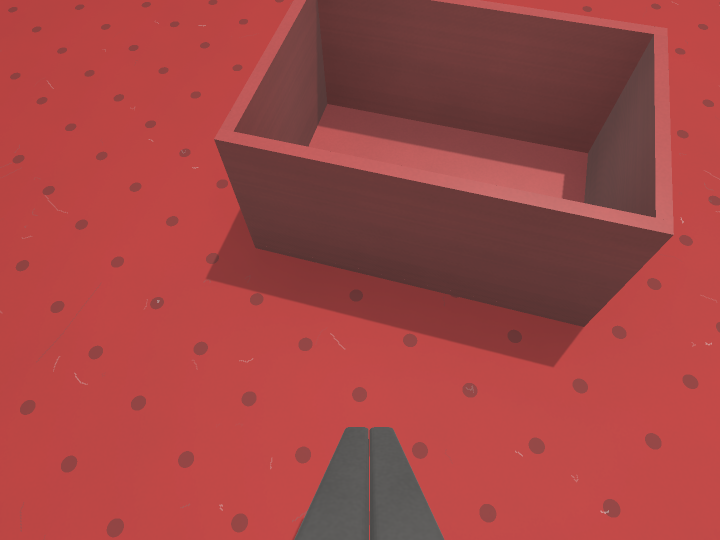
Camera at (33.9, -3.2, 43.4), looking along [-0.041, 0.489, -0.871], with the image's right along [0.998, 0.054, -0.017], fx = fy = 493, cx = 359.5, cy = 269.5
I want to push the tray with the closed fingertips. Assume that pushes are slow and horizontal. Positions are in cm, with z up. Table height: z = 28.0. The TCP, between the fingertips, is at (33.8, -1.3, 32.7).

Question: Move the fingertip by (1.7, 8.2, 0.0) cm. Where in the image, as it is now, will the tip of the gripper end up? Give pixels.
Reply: (442, 148)

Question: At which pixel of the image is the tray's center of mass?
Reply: (441, 159)

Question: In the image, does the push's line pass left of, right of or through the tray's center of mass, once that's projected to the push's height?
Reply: Through it

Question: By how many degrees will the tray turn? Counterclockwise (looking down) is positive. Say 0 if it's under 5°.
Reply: 0
